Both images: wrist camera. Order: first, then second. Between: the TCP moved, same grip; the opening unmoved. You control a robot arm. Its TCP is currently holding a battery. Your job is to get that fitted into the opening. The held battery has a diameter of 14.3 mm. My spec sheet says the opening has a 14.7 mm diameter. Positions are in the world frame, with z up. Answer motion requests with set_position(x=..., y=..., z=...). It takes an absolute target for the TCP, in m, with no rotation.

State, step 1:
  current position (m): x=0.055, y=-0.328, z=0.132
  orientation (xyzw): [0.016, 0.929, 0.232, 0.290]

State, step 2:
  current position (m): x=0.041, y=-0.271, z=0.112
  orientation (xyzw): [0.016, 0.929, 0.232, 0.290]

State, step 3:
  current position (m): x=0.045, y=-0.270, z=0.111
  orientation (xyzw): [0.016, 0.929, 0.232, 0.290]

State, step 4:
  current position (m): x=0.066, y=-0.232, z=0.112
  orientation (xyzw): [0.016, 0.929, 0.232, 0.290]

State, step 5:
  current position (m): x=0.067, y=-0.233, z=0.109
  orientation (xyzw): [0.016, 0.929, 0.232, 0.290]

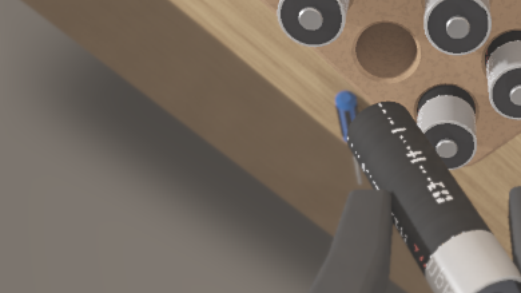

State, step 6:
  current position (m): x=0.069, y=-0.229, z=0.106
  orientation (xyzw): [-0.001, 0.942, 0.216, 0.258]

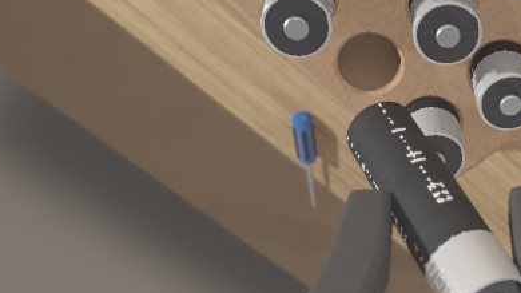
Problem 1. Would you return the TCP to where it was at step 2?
set_position(x=0.041, y=-0.271, z=0.112)

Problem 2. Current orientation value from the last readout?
[-0.001, 0.942, 0.216, 0.258]

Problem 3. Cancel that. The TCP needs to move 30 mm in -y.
set_position(x=0.069, y=-0.259, z=0.106)
